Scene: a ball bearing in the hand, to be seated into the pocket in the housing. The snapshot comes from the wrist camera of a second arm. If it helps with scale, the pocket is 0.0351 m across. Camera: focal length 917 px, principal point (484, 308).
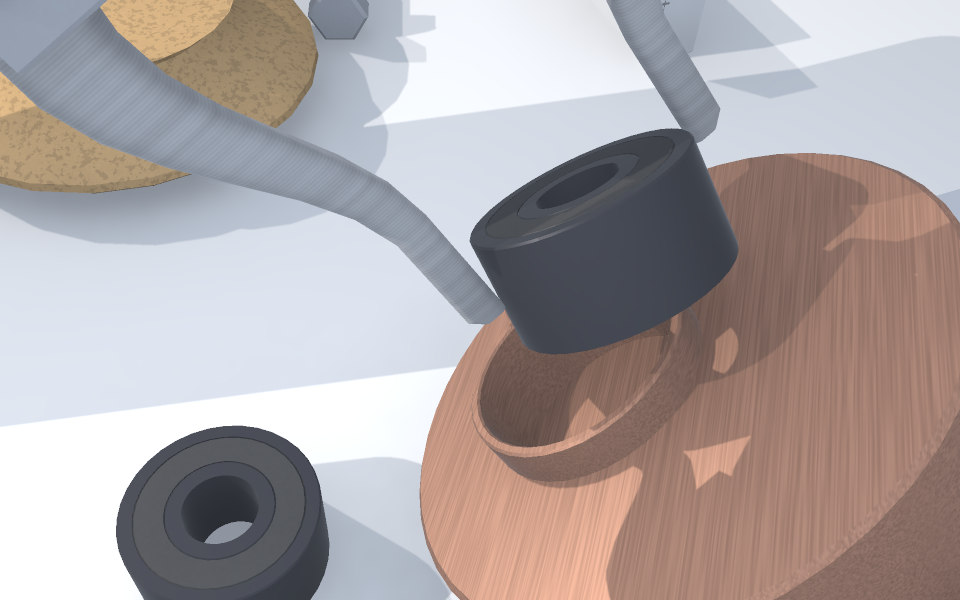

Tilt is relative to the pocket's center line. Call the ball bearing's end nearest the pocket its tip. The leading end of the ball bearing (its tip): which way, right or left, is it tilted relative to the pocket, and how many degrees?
Left, 12°

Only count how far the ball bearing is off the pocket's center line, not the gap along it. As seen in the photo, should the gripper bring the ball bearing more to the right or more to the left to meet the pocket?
It should bring it more to the left.

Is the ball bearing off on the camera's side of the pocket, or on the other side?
the camera's side

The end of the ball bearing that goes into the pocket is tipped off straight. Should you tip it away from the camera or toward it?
away

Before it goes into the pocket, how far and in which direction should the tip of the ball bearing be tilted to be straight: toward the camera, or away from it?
12° away from the camera

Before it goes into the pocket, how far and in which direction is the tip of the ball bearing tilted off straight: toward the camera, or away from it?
12° toward the camera
